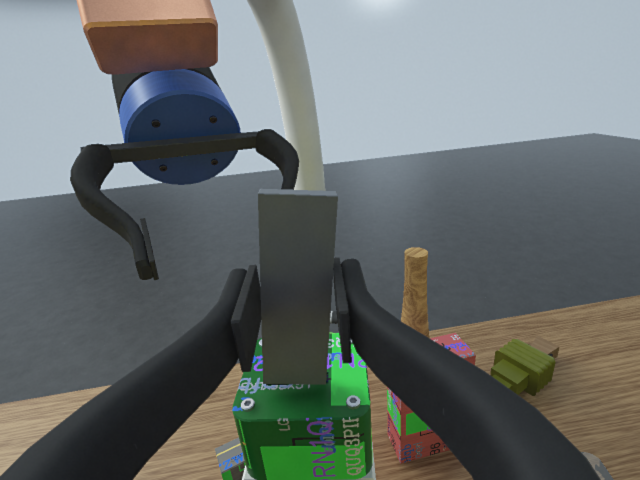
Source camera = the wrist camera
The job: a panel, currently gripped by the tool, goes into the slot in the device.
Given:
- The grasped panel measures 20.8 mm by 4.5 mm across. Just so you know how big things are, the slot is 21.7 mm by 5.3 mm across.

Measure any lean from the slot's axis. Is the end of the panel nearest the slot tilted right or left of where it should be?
left

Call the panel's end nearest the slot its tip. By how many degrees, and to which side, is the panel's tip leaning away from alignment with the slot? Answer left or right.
7 degrees, left

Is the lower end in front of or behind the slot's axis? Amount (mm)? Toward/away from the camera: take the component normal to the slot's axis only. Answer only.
3.5 mm in front

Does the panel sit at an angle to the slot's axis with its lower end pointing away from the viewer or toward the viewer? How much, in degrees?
1° away

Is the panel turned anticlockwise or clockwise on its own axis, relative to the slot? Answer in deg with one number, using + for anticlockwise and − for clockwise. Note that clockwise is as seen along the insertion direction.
+4

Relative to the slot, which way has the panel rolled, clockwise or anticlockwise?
Anticlockwise

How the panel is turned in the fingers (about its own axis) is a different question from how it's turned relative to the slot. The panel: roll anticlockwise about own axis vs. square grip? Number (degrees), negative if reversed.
0
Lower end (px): (294, 379)
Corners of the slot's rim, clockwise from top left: (268, 373), (328, 371), (328, 383), (265, 385)
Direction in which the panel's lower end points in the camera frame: [-0.04, 0.92, 0.40]
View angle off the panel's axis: 45°
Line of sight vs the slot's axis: 46°
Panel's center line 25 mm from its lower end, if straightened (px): (286, 318)
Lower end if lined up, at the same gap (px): (296, 371)
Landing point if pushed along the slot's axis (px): (295, 386)
